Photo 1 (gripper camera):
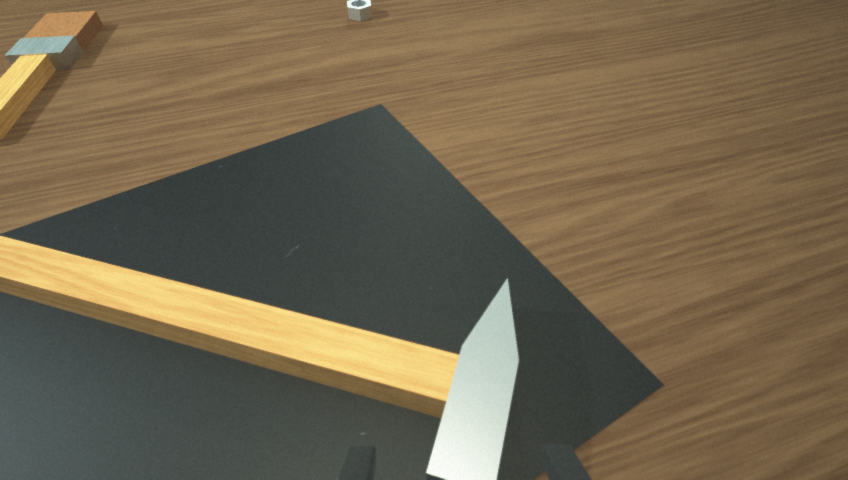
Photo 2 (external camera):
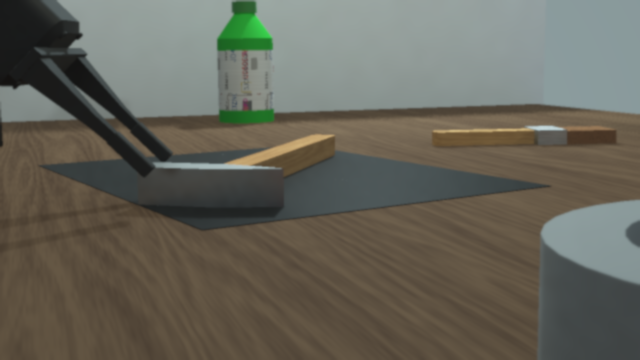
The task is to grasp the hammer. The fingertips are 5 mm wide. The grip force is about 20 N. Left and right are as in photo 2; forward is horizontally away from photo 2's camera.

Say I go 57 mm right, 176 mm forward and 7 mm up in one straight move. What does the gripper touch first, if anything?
The hammer
